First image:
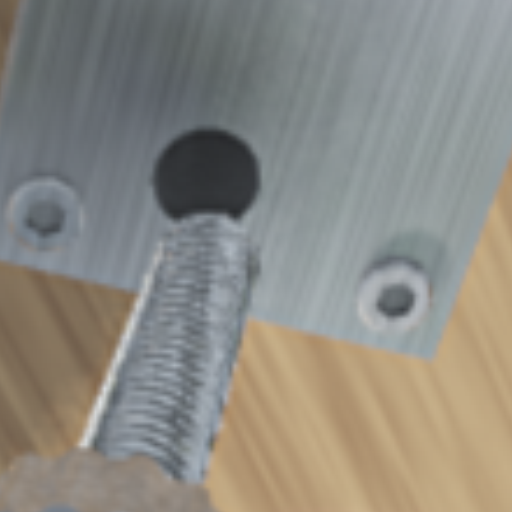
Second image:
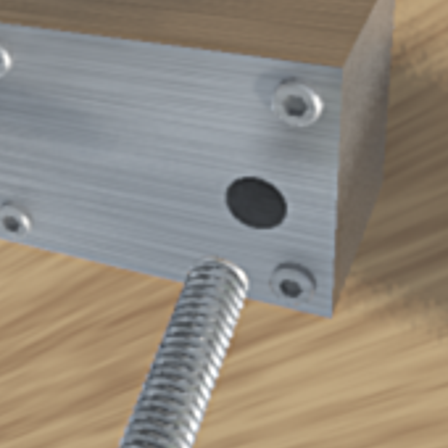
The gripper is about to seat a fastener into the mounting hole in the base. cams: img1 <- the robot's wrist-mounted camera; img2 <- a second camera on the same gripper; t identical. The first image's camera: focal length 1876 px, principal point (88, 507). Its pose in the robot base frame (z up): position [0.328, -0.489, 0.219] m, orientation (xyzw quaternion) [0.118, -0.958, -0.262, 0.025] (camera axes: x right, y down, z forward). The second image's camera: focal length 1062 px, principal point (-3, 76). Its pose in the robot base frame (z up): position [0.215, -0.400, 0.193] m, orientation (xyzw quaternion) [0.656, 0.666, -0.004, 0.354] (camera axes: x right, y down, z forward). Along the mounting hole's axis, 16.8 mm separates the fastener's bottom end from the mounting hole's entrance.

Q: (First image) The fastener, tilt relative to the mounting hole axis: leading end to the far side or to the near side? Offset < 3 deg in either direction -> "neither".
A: neither

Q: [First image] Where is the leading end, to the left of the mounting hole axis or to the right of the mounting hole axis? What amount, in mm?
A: left, 0.4 mm

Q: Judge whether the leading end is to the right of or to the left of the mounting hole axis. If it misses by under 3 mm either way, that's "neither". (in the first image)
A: neither

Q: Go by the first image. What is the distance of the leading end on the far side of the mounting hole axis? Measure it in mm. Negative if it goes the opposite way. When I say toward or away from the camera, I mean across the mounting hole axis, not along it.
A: 0.0

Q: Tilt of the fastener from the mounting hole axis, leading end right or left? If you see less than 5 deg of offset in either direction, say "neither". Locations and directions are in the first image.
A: right

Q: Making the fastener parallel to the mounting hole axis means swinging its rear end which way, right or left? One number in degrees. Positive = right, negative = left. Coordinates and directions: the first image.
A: 10

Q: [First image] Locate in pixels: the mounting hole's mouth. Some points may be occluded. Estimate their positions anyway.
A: (206, 180)

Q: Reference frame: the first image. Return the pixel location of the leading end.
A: (209, 260)

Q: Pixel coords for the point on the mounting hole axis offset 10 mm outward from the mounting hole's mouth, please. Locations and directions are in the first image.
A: (211, 225)

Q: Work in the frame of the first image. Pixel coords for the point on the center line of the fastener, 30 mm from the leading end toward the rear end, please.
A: (149, 445)

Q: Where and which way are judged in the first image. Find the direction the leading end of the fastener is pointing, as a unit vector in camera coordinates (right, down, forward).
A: [0.18, -0.50, 0.85]

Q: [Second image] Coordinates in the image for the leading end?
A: (219, 276)

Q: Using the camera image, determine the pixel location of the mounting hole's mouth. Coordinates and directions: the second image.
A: (255, 203)

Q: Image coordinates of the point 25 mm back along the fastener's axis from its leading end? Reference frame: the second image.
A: (160, 433)

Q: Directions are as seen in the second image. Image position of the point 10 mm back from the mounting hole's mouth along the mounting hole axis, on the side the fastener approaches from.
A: (234, 243)

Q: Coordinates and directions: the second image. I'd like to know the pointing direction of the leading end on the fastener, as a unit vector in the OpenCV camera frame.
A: [0.42, -0.60, 0.68]

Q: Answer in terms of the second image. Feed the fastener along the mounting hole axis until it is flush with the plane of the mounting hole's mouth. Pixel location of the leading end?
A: (256, 205)

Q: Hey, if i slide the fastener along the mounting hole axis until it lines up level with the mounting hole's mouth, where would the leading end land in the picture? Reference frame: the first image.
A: (201, 181)
